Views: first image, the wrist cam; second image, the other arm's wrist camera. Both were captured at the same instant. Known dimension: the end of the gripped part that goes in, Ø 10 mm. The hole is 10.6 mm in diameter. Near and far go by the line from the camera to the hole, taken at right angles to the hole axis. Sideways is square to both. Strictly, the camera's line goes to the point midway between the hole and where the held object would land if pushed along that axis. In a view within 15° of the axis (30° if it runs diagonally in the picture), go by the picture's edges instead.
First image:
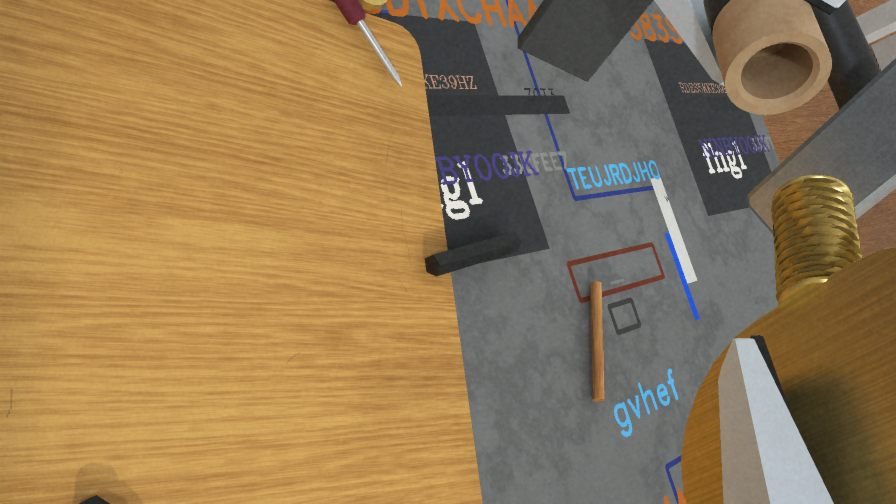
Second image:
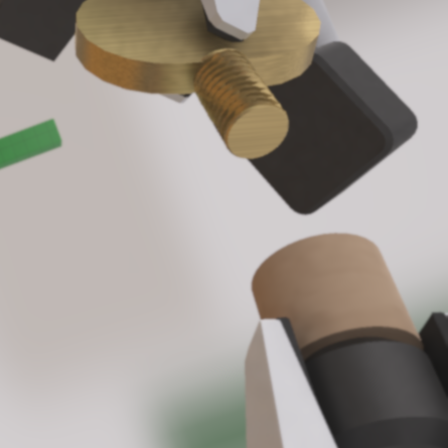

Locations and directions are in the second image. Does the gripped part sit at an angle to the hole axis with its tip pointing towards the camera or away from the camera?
Towards
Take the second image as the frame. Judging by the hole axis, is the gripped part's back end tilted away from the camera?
Yes
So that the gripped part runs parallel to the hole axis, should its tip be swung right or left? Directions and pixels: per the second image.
Left
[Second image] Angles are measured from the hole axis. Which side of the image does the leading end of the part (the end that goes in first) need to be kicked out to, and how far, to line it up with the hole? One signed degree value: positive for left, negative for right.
7.5°
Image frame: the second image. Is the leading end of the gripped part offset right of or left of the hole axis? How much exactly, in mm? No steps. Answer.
Left, 0.7 mm
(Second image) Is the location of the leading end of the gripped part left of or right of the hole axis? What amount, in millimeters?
Left, 0.7 mm
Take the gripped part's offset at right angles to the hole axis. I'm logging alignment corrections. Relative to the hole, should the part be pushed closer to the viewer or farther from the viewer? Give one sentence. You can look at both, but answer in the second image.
It should be pushed closer to the viewer.
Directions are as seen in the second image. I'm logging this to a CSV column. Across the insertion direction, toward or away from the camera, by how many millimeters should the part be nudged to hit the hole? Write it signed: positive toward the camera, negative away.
2.4
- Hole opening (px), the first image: [777, 75]
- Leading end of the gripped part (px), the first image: [811, 200]
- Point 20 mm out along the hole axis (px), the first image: [806, 162]
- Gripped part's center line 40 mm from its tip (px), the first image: [840, 485]
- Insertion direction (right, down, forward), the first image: [0.06, -0.75, 0.65]
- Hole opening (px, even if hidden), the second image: [315, 275]
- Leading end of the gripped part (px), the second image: [257, 133]
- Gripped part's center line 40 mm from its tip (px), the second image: [180, 11]
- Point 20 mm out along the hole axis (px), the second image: [273, 163]
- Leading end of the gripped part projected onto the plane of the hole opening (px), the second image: [314, 286]
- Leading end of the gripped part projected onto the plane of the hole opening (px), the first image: [768, 66]
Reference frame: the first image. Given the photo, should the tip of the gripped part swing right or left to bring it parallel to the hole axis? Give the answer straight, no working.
Left
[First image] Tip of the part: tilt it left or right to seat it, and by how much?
Left by 7.9°
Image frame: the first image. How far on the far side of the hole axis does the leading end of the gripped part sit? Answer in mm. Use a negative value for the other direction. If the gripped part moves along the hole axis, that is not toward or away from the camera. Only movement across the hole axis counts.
-2.3
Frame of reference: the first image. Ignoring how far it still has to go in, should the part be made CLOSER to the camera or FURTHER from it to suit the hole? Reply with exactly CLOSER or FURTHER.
FURTHER
